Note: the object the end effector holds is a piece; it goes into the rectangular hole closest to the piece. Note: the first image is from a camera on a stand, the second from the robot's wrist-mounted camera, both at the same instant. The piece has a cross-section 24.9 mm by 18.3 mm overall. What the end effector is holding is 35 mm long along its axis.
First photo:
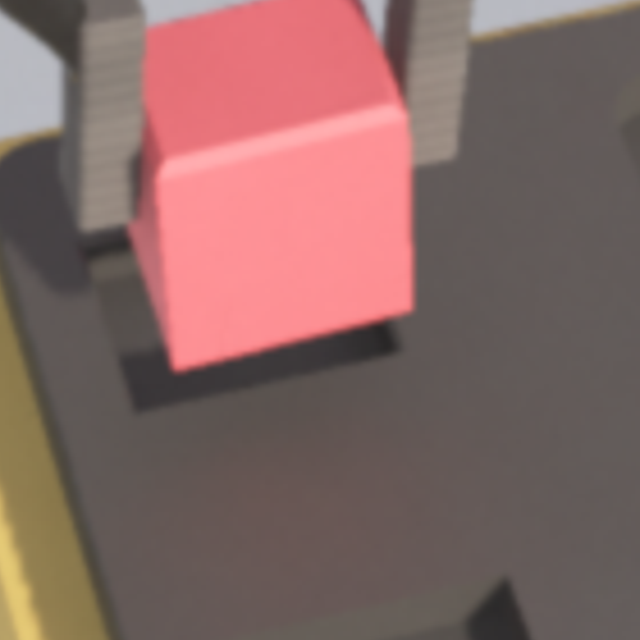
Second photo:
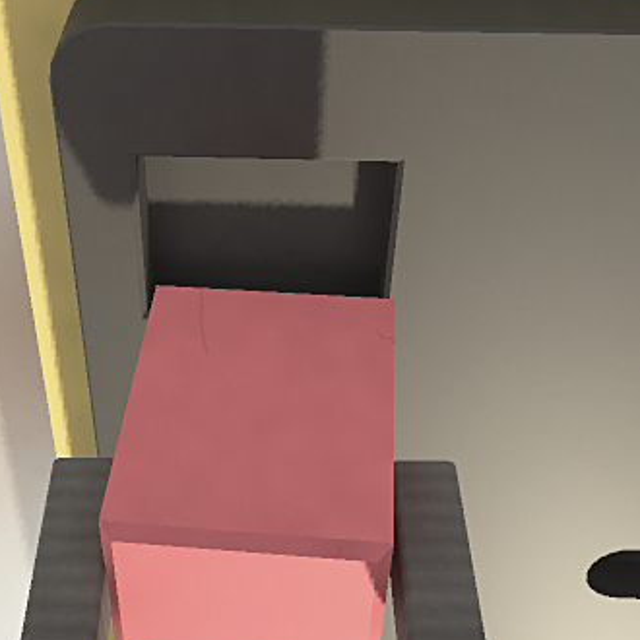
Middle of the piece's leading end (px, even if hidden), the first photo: [269, 275]
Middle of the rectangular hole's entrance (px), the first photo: [238, 296]
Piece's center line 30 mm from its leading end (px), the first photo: [257, 99]
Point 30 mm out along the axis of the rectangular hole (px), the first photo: [238, 121]
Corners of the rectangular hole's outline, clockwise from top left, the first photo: [82, 245], [339, 187], [397, 348], [135, 408]
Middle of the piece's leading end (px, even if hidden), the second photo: [273, 350]
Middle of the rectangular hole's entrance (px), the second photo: [264, 244]
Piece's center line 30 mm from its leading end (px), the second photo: [248, 565]
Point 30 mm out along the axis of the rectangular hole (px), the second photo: [252, 429]
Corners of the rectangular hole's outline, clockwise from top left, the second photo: [134, 159], [397, 164], [381, 321], [146, 314]
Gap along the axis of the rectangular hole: 11.3 mm
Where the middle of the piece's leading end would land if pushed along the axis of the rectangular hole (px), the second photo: [276, 287]
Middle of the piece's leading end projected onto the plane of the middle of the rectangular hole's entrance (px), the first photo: [268, 339]
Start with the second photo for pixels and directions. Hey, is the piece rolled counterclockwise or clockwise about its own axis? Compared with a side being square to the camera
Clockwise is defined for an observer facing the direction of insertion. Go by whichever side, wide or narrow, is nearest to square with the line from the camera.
Counterclockwise
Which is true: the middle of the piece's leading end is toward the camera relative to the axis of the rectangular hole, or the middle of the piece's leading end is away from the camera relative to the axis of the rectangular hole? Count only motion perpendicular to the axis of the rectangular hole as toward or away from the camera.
Away
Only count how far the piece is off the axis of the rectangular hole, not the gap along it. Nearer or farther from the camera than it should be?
farther
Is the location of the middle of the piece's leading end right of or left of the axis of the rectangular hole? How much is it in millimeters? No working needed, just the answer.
Right, 1.7 mm
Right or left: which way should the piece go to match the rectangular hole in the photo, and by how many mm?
Left, 1.7 mm
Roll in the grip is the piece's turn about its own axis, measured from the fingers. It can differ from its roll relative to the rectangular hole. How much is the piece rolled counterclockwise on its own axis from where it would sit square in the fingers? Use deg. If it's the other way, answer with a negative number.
0
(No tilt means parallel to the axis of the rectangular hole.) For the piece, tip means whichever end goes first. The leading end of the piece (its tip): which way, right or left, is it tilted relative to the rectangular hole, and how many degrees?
Right, 3°
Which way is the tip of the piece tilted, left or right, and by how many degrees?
Right, 3 degrees
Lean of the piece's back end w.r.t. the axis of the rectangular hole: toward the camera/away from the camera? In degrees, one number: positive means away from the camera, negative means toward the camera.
0
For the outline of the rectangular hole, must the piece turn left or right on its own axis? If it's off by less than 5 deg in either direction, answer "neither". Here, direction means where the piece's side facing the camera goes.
neither
